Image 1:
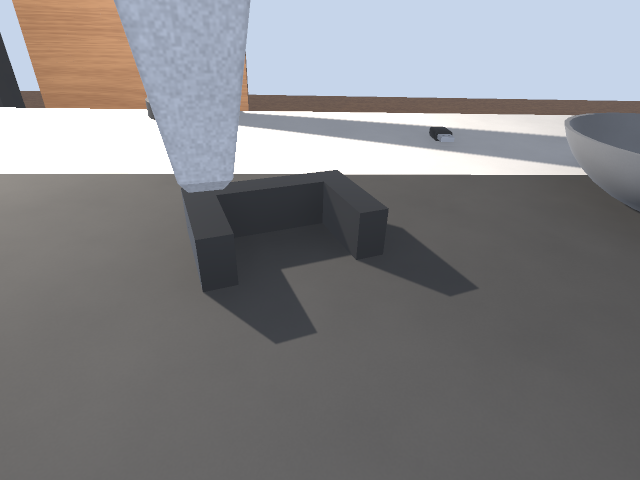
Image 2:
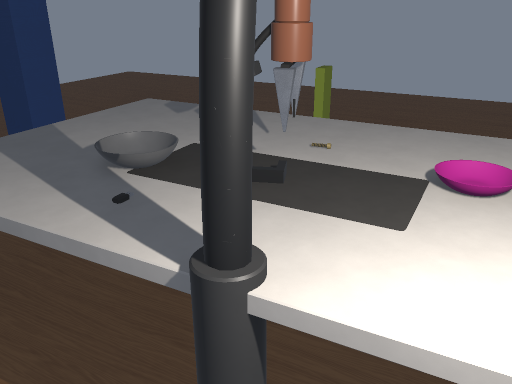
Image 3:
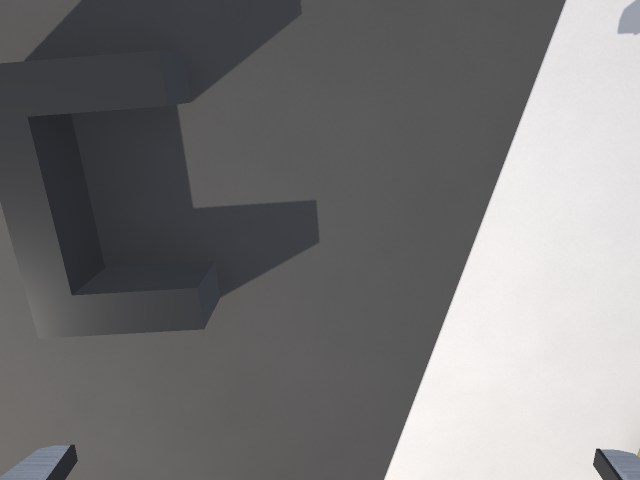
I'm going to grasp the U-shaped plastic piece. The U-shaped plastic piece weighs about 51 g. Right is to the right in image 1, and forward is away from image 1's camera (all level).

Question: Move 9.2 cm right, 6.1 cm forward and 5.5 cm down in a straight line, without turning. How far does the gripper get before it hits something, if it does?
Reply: All the way
